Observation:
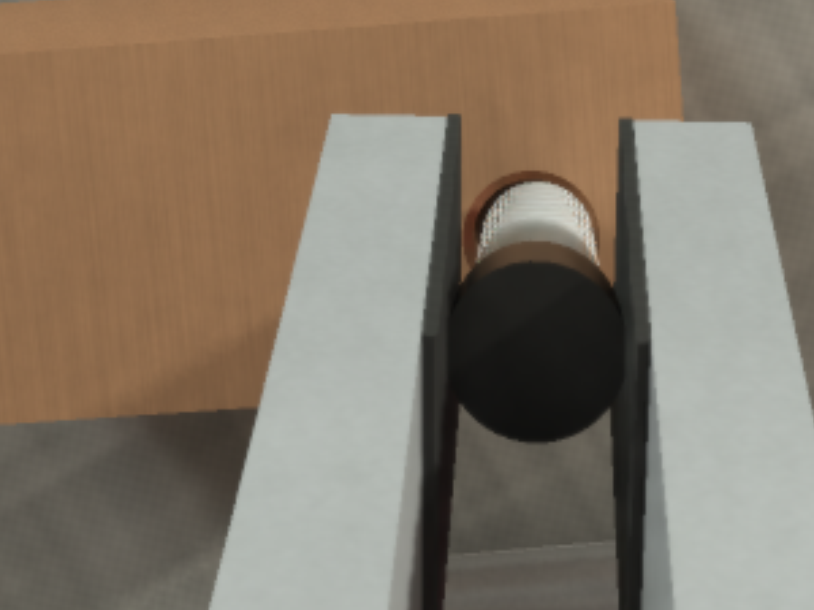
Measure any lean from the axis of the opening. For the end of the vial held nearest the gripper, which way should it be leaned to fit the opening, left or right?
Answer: right

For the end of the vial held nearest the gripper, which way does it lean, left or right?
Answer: left

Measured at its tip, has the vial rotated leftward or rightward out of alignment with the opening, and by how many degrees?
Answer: Rightward, 1.5°

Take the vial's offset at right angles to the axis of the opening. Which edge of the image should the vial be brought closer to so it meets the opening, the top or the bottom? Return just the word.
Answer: bottom

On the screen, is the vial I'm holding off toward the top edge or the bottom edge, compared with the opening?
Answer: top

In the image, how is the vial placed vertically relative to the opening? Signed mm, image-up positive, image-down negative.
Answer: +1 mm

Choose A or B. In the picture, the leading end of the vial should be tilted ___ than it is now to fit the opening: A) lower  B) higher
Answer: B
